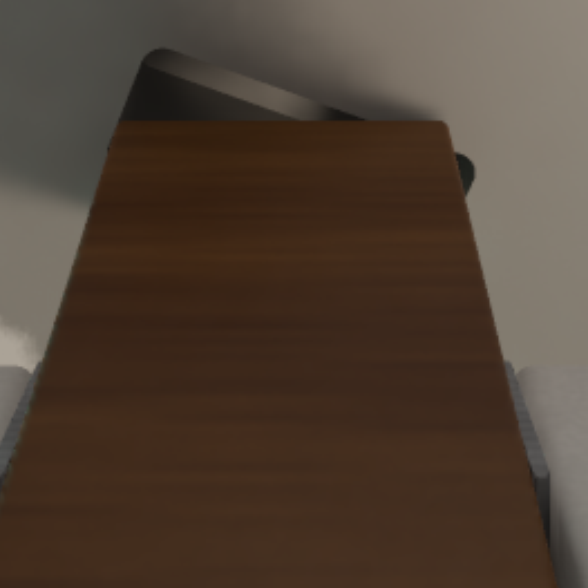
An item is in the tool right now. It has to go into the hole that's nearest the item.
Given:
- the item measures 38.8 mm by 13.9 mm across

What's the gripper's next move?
Roll the item 21.5 degrees clockwise, as seen from its rear end. Then guide it straight in.
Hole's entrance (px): (291, 163)
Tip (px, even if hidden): (282, 168)
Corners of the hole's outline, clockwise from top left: (149, 41), (482, 161), (426, 279), (100, 166)
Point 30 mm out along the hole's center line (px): (287, 341)

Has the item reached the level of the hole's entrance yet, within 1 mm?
Yes
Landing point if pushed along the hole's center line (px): (282, 168)
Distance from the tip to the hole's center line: 1.2 mm
